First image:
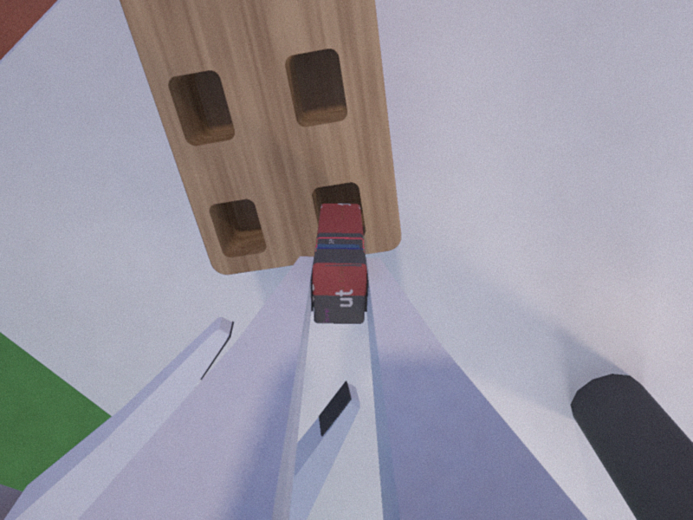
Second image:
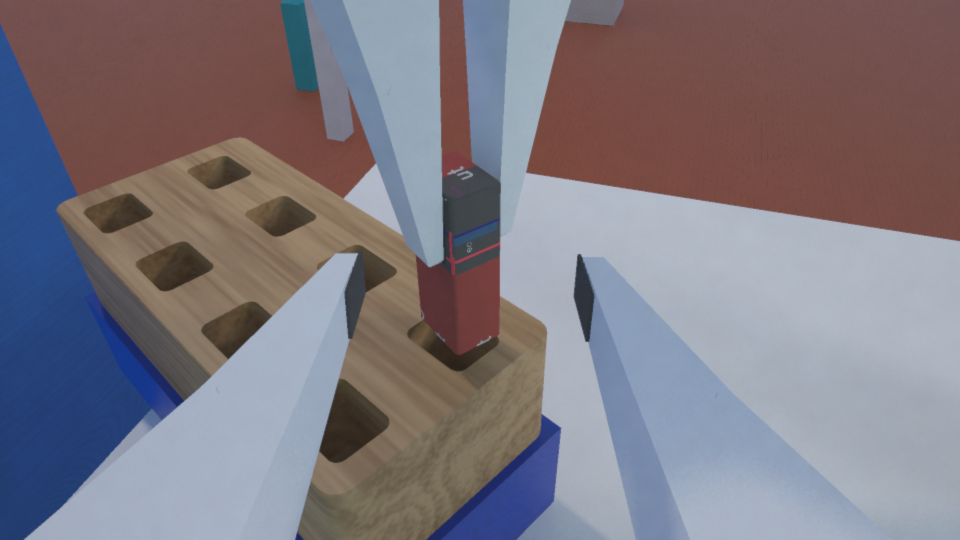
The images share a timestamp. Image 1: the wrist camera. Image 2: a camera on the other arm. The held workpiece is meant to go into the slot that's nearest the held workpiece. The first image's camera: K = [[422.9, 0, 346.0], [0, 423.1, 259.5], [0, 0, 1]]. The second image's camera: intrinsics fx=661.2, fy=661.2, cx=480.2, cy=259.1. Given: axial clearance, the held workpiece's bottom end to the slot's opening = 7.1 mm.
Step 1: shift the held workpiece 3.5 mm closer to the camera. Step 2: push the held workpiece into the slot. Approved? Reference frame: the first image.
No. Roll the held workpiece 10° counterclockwise, as seen from its tail end. Then make that move, and push it straight in.
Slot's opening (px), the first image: (339, 213)
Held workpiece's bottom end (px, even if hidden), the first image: (340, 228)
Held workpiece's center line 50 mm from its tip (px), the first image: (339, 292)
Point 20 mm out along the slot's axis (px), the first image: (339, 232)
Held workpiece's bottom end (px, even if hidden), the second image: (459, 325)
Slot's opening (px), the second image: (452, 336)
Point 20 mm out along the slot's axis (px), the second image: (450, 287)
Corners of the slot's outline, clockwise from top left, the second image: (402, 333), (448, 303), (504, 340), (458, 375)
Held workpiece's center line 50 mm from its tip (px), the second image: (453, 180)
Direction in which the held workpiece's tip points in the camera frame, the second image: [0.01, 0.79, 0.61]
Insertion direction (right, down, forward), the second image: [0.01, 0.79, 0.61]
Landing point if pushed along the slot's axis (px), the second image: (460, 343)
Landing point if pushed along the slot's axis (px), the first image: (340, 221)
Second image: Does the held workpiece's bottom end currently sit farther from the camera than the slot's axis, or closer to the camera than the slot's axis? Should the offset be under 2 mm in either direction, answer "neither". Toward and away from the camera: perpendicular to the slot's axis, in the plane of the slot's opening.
Closer
